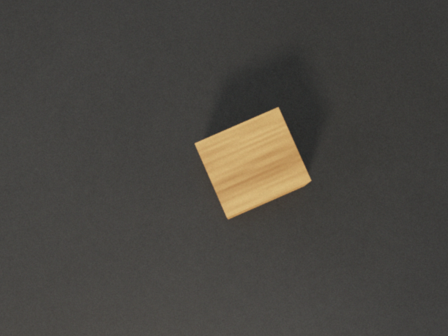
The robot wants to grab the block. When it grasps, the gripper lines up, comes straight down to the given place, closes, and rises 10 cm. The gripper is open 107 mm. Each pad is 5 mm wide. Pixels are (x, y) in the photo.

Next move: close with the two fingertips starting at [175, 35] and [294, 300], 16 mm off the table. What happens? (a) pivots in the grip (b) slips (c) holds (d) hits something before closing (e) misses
c
